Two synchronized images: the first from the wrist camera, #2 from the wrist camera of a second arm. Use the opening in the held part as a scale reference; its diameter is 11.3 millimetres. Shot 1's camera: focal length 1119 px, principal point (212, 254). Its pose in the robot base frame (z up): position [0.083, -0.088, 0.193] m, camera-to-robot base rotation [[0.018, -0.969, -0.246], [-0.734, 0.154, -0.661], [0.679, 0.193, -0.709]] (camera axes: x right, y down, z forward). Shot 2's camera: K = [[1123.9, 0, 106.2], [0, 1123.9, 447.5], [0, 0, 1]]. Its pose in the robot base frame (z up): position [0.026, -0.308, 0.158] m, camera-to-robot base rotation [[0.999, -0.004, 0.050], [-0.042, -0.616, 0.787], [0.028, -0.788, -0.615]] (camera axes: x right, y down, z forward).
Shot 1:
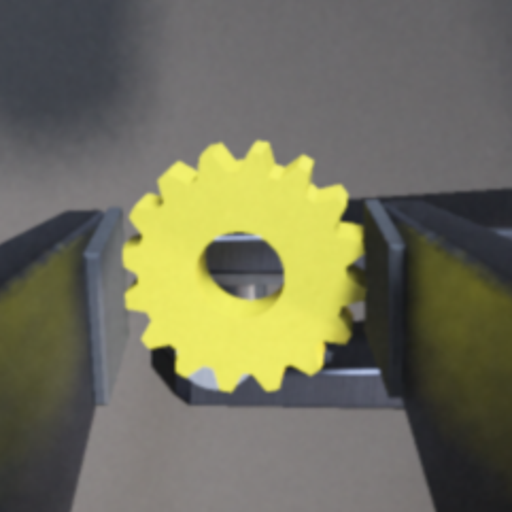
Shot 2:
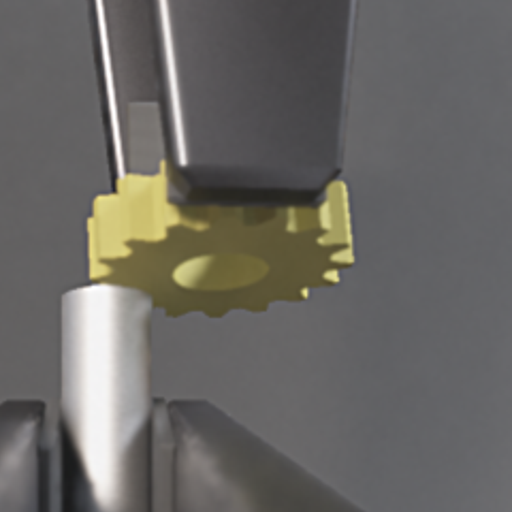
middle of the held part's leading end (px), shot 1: (247, 259)
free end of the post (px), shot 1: (217, 351)
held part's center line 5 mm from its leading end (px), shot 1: (242, 269)
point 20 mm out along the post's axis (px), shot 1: (214, 405)
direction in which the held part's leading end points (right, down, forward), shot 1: [0.16, -0.26, 0.95]
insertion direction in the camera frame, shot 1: [0.02, -0.24, 0.97]
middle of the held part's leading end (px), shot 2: (221, 272)
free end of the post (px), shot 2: (106, 297)
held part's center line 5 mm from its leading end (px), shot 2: (218, 234)
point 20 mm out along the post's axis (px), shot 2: (106, 140)
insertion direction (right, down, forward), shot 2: [0.00, 0.99, -0.10]
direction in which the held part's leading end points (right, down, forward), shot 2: [0.04, 0.97, -0.24]
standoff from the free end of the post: 2 mm
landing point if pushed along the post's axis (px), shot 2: (221, 291)
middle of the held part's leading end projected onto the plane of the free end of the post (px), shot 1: (247, 254)

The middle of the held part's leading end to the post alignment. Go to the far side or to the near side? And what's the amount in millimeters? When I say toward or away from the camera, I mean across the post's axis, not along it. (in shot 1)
far side, 14 mm

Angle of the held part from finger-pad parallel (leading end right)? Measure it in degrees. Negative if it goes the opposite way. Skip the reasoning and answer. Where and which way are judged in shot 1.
7.9

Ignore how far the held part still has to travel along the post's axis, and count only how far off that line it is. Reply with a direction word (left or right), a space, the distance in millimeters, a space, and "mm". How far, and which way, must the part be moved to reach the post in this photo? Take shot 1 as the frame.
left 4 mm

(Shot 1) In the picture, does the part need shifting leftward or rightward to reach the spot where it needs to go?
It needs shifting leftward.

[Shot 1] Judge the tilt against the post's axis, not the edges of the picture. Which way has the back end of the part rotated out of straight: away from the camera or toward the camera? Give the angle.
Away from the camera, 1.9°

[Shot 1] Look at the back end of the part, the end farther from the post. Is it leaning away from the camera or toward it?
Away

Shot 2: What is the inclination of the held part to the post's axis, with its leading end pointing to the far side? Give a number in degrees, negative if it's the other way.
-7.5
